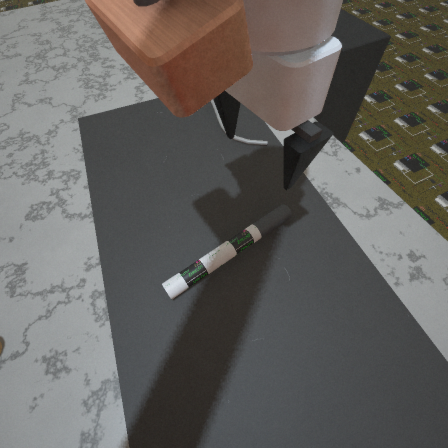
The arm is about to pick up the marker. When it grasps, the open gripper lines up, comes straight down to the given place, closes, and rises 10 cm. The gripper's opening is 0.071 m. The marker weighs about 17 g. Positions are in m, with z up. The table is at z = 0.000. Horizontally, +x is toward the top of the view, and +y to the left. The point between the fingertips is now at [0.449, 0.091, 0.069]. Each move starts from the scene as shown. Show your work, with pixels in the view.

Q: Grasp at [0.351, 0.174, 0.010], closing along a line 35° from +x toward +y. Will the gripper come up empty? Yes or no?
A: Open fingertips: [143, 265] and [182, 332]
Their height above the table: 0.010 m
Way in: clear.
Between the pads: nothing. They close 0.003 m to the side of it.
Answer: Yes

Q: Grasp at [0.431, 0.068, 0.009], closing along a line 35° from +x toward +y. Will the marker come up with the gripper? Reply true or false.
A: Open fingertips: [254, 194] and [301, 242]
Their height above the table: 0.009 m
Way in: clear.
The fingers overlap it by 0.007 m from their tips.
Width at the pads: 0.015 m
Once gripped, the pads press on it about 5° from head-on.
Weight: about 17 g
Center of mass: [231, 247], 0.057 m horizontally from the middle of where it's gripped
The pads can hold that.
Answer: true

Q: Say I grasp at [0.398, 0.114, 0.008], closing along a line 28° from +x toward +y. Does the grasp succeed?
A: Open fingertips: [214, 220] and [251, 279]
Their height above the table: 0.008 m
Way in: clear.
The fingers overlap it by 0.008 m from their tips.
Width at the pads: 0.015 m
Once gripped, the pads press on it about 10° from head-on.
Weight: about 17 g
Center of mass: [231, 247], 0.000 m horizontally from the middle of where it's gripped
The pads can hold that.
Answer: Yes

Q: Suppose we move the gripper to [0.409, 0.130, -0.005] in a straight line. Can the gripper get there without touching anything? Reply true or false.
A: Path of the gripper's tip: [257, 160] to [215, 243]
Height above the table: 0.069 m to -0.005 m
After 0.086 m, a finger hits the table at [200, 214].
Answer: false

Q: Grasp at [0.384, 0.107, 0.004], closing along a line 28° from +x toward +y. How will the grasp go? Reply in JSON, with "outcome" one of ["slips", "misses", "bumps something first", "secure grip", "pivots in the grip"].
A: Open fingertips: [221, 233] and [259, 295]
Their height above the table: 0.004 m
Way in: clear.
The fingers overlap it by 0.012 m from their tips.
Width at the pads: 0.015 m
Once gripped, the pads press on it head-on.
Weight: about 17 g
Center of mass: [231, 247], 0.001 m horizontally from the middle of where it's gripped
The pads can hold that.
Answer: {"outcome": "secure grip"}
